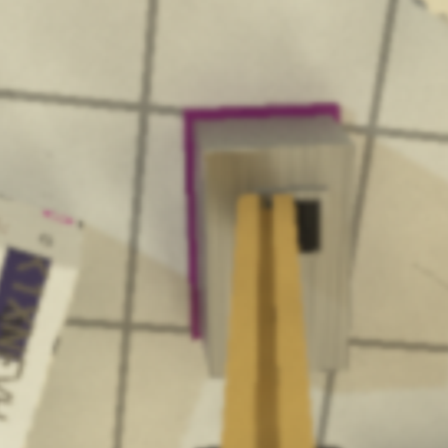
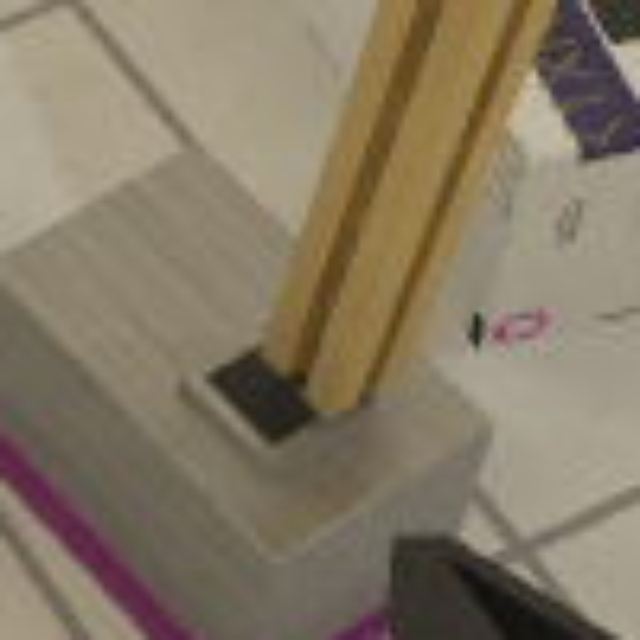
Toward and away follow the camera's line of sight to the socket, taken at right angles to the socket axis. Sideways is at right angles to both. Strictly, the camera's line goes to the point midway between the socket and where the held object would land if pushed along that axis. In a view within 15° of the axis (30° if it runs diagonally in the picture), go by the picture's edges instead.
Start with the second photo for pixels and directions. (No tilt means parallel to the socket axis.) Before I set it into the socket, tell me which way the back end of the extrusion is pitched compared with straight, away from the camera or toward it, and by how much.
Away from the camera by 5°
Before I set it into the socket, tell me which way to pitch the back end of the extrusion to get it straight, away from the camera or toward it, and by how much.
Toward the camera by 5°
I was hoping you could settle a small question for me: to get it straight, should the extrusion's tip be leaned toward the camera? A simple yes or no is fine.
No
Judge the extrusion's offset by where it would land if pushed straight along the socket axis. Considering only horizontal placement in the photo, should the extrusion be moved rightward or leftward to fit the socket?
It should be moved leftward.
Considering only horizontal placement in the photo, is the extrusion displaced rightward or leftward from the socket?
It's displaced rightward.
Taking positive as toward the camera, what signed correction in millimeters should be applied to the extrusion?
+3.2 mm
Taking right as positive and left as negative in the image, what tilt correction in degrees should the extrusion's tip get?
5°
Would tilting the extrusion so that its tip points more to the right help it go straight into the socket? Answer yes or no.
yes
